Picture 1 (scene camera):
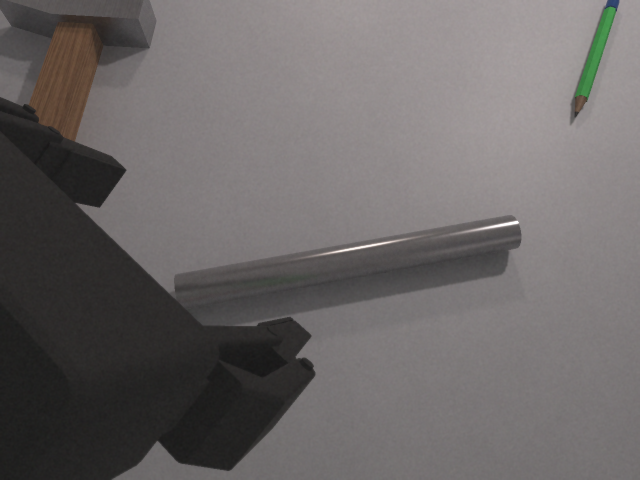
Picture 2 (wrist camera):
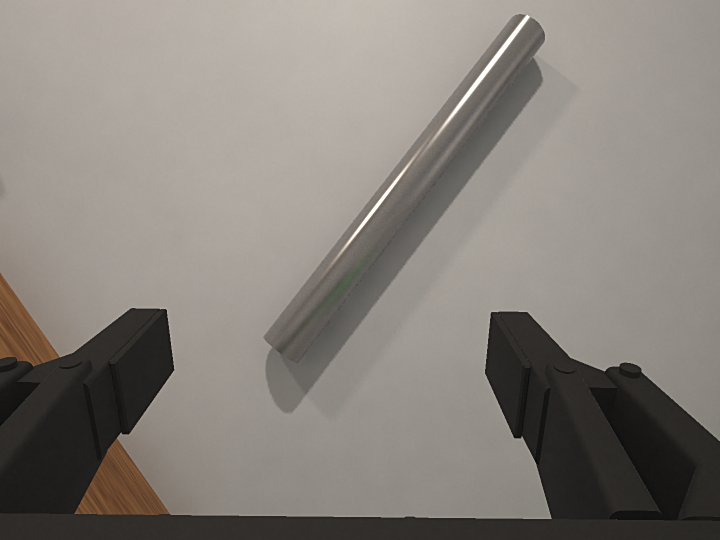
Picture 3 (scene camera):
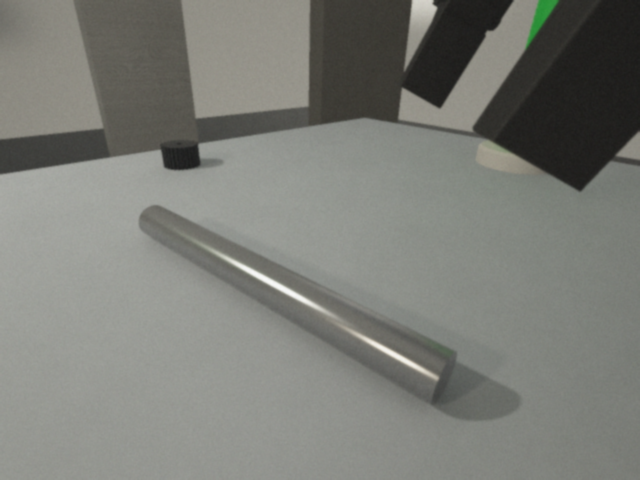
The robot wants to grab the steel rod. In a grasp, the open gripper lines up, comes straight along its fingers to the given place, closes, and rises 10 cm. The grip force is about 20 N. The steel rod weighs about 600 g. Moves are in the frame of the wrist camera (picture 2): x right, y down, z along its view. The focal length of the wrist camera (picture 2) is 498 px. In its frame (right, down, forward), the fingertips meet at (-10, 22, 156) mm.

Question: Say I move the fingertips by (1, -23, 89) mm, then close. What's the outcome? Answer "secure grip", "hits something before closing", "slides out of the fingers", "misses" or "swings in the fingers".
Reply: slides out of the fingers
